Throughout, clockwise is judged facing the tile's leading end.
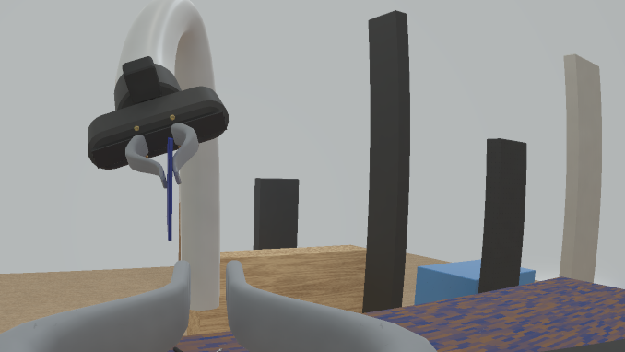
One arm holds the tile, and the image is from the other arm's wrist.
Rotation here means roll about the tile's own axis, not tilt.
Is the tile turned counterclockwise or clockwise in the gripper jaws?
clockwise
